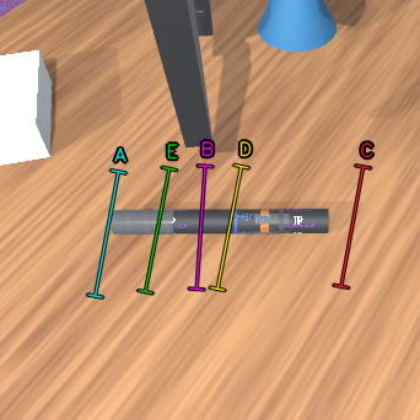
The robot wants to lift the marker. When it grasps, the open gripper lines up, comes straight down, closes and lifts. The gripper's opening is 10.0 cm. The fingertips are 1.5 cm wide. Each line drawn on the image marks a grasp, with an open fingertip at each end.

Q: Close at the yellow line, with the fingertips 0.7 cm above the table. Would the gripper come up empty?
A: No.
